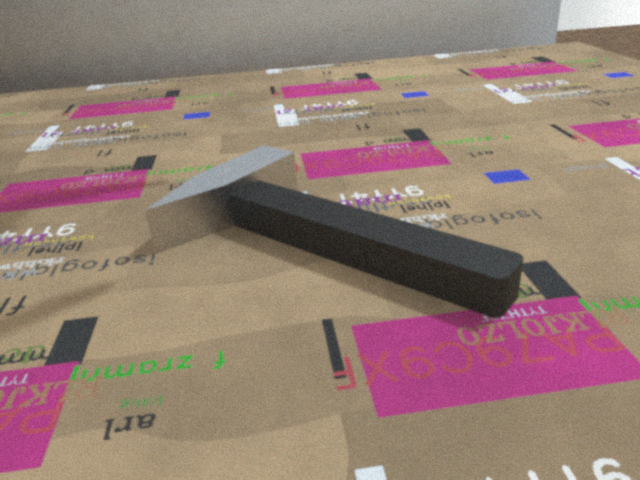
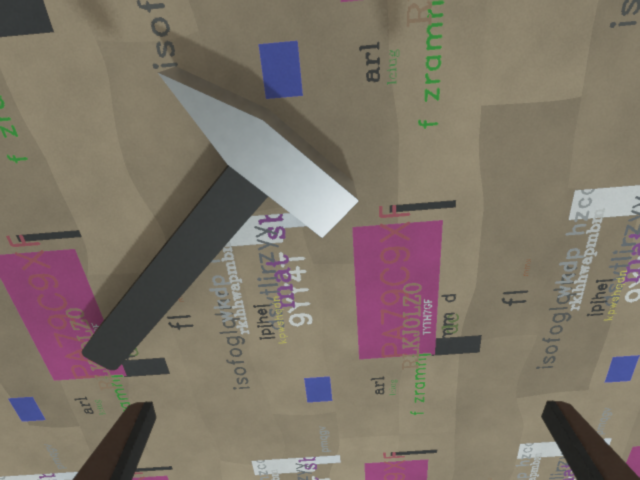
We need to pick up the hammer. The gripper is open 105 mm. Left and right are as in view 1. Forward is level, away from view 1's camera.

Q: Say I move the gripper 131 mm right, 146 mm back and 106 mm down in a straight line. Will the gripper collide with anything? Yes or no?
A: No
